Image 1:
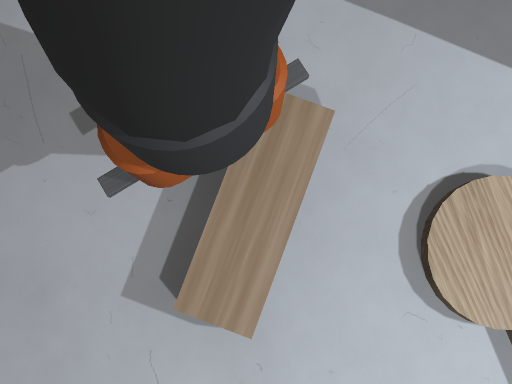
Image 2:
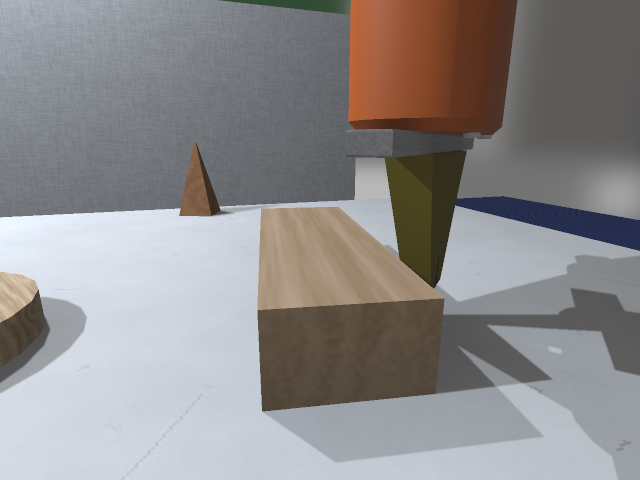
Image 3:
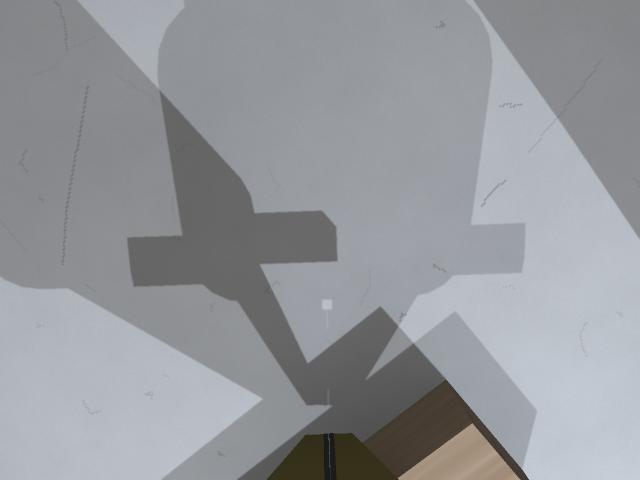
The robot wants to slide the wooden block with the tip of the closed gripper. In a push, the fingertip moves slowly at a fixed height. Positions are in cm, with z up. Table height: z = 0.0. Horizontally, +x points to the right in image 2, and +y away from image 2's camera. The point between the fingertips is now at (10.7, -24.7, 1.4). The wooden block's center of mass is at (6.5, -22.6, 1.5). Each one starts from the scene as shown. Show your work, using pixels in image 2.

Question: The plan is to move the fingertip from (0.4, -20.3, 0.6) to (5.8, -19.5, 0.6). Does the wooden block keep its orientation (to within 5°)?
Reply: Center of mass: (315, 266)
Path: (199, 268) to (303, 263)
Looking along the push, its line passes 3.2 cm left of the center of mass.
Pushing on the left turns it clockwise.
Answer: No

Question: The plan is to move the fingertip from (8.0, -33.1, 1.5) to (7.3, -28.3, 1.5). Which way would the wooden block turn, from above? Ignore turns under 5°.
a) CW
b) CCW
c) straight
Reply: Center of mass: (315, 266)
Path: (395, 459) to (340, 327)
The line of the push goes through the center of mass.
That leaves almost no lever to turn it.
Answer: c

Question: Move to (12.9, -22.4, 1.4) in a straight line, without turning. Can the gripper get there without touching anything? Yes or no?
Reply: Path of the gripper's tip: (422, 285) to (455, 266)
Height above the table: 1.4 cm to 1.4 cm
Nothing is in the way.
Answer: Yes
